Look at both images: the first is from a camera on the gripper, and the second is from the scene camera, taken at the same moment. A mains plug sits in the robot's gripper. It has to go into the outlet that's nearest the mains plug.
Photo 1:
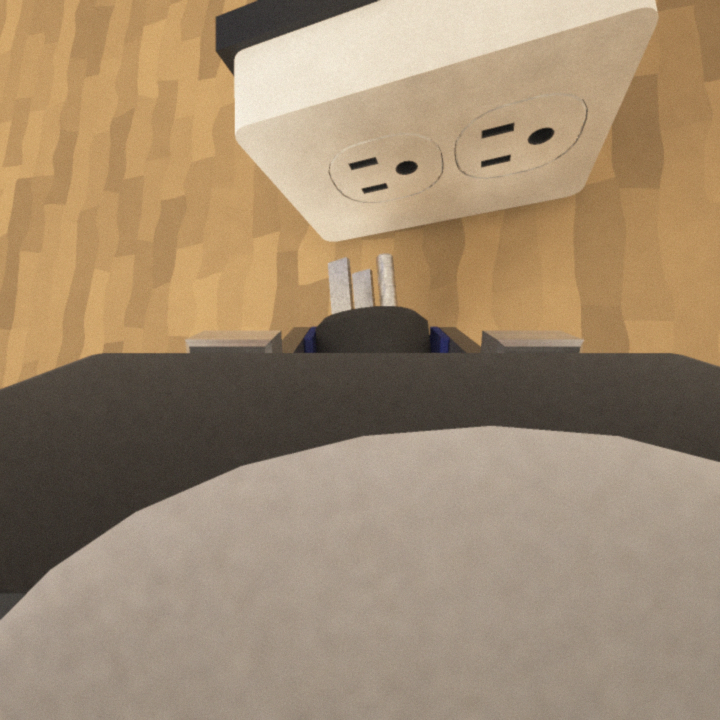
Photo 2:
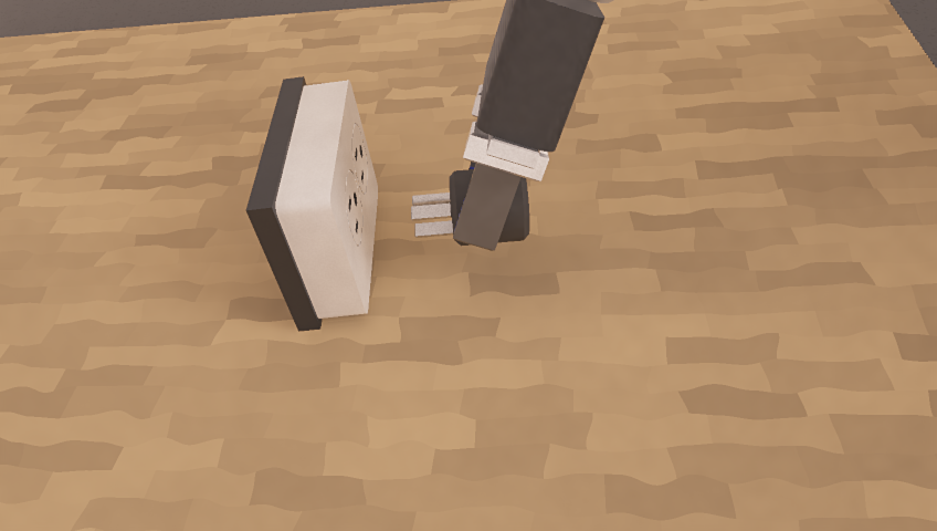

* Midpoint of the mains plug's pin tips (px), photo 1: (365, 261)
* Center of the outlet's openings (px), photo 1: (386, 172)
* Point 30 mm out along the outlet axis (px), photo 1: (394, 271)
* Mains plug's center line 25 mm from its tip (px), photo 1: (373, 348)
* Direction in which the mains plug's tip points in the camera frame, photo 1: [-0.08, -0.99, 0.11]
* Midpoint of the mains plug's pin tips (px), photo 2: (412, 212)
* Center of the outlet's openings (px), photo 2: (354, 207)
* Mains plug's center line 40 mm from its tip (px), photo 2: (507, 204)
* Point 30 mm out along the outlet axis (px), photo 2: (423, 199)
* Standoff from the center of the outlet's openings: 26 mm
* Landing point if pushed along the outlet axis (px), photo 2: (352, 219)
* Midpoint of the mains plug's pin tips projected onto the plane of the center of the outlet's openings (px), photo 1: (360, 178)
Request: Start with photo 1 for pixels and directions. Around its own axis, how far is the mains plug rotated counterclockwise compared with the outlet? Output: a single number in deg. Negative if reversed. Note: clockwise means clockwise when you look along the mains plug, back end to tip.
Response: +15
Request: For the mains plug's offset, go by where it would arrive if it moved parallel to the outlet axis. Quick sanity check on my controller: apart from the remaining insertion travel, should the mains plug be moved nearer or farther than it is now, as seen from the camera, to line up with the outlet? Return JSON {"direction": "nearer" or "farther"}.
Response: {"direction": "nearer"}
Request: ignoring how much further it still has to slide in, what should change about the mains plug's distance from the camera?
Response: make it closer
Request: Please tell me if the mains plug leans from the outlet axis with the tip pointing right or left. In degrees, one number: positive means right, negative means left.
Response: -1
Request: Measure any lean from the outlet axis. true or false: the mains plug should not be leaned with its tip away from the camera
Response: false
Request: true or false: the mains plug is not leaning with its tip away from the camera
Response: true
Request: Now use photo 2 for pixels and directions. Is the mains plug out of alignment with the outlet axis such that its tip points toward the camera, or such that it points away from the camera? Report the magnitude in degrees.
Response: Toward, 2 deg
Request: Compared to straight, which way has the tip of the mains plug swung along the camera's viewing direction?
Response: Toward the camera
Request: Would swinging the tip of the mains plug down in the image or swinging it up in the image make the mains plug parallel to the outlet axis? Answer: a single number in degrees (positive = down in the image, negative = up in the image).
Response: +2
